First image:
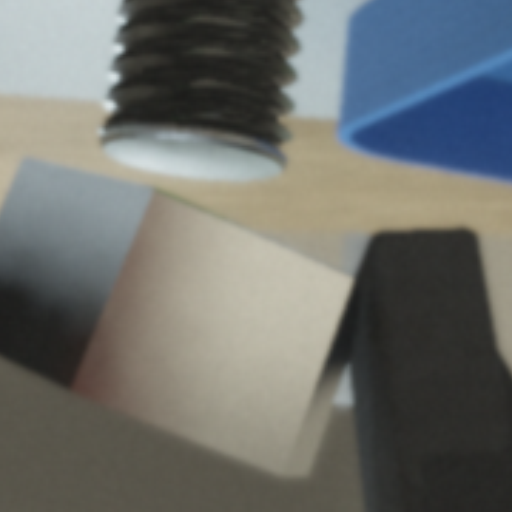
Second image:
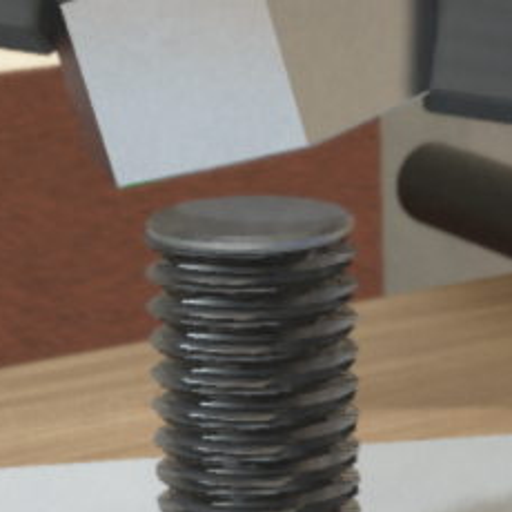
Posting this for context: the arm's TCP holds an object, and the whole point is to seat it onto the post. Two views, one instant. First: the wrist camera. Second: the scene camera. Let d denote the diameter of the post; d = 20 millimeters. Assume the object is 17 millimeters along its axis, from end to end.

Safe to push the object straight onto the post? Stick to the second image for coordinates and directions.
No. Swing the object's back end 15° right, pivoting on its leading end. Move the object 2.0 mm left and 4.2 mm to the near side. Then slide it straight on.
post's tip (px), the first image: [192, 160]
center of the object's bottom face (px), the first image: [201, 233]
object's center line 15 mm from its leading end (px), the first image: [141, 385]
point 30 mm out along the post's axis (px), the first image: [153, 472]
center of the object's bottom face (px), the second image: [268, 123]
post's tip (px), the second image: [249, 215]
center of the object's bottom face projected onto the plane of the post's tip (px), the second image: [271, 206]
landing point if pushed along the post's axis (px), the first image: [211, 154]
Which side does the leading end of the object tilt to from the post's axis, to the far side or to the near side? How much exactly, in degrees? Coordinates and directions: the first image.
near side, 1°
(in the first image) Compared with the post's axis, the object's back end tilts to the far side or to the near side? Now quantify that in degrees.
far side, 1°
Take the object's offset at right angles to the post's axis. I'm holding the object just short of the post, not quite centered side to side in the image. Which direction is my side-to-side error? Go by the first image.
Rightward.
